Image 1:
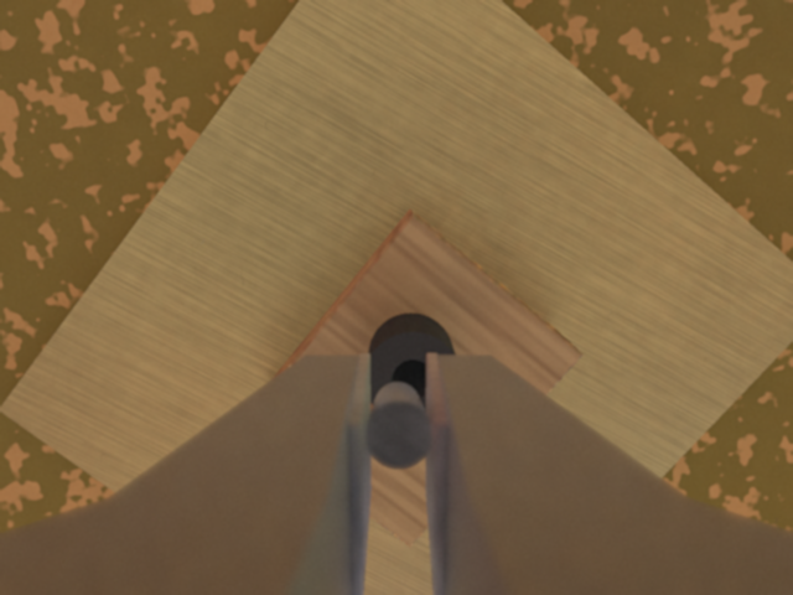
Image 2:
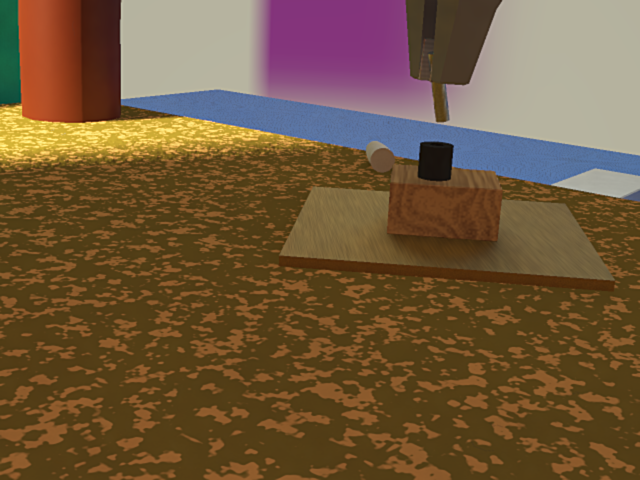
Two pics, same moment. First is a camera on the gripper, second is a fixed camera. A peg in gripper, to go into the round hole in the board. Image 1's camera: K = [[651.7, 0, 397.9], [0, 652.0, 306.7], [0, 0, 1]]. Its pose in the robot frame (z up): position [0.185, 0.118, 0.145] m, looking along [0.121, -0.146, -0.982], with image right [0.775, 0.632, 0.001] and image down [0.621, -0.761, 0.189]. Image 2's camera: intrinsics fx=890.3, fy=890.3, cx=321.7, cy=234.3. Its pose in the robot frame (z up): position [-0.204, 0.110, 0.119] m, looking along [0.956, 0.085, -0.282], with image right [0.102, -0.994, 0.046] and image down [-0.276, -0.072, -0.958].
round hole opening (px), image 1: (412, 379)
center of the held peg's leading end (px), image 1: (397, 404)
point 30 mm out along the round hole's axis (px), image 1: (418, 457)
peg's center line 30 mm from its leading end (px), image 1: (398, 432)
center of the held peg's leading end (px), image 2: (442, 120)
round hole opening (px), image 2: (436, 144)
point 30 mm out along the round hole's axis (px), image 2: (442, 79)
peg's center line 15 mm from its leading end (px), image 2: (439, 88)
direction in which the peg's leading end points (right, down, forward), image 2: [0.16, 0.90, 0.40]
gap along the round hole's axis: 11.7 mm
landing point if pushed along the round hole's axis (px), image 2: (440, 145)
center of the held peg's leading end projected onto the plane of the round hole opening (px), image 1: (397, 380)

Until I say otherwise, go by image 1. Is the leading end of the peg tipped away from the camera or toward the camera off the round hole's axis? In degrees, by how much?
away, 14°

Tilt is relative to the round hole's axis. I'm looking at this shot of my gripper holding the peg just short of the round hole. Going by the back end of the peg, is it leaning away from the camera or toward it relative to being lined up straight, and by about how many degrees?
Toward the camera, 14°

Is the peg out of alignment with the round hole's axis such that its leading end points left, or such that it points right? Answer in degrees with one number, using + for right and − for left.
-1

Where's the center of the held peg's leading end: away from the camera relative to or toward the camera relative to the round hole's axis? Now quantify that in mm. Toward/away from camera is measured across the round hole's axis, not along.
0.0 mm

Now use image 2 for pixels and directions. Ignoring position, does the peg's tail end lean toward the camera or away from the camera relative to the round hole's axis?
toward

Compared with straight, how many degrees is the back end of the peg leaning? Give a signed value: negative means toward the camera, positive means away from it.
-9°
